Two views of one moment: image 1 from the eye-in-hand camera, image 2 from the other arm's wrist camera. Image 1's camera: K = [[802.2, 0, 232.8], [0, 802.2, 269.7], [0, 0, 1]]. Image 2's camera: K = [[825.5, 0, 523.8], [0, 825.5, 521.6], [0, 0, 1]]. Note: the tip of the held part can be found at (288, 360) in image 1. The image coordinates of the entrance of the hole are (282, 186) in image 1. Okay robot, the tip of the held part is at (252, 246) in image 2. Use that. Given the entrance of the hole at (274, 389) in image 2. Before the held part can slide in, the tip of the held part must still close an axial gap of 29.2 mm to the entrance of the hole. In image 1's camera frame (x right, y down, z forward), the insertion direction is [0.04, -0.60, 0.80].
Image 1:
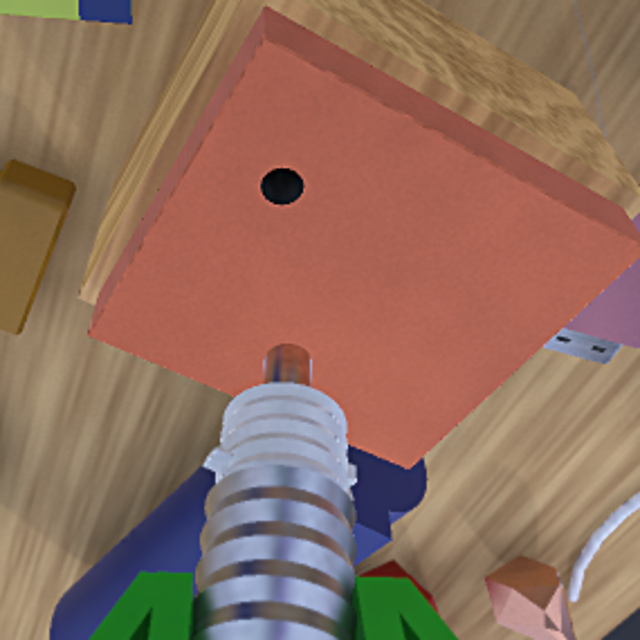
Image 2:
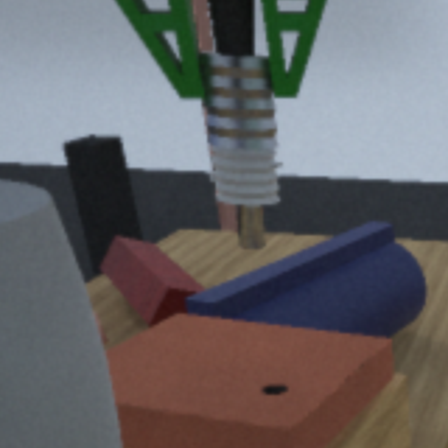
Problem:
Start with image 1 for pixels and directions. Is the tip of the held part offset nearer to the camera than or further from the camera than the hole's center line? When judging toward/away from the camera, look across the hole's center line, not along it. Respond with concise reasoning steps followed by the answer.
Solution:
Image 1: tip at (288, 360), hole at (282, 186)
Image 2: tip at (252, 246), hole at (274, 389)
Let g be the gap along the axis, d the offset away from image 1's camera, and s the offset to the right in image 1
s ≈ 0.4 mm
In image 1 it looks 17.8 mm out along the axis: 0.52 g + 0.86 d = 17.8
In image 2 it looks 28.2 mm out along the axis: 0.92 g + 0.39 d - 0.01 s = 28.2
Solving: g = 29.4 mm, d = 2.9 mm
Final answer: further

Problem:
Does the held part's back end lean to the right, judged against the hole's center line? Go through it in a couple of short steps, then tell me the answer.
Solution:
Tip at (288, 360)
20 mm back along its center line: (279, 526)
If it were straight, that would be at (291, 526)
The difference has a component of 12.1 px to the left
At about 12.03 px/mm, that's 12.1 / 12.03 = 1.0 mm
Its back end leans asin(1.0 / 20) = 3° that way, so its tip points to the right
Final answer: no
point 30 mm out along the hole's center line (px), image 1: (284, 342)
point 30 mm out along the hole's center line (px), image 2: (255, 246)
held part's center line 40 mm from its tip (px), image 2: (231, 10)
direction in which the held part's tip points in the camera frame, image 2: [-0.08, 0.85, 0.52]
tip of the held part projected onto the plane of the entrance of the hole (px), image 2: (271, 384)
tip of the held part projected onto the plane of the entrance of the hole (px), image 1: (285, 207)
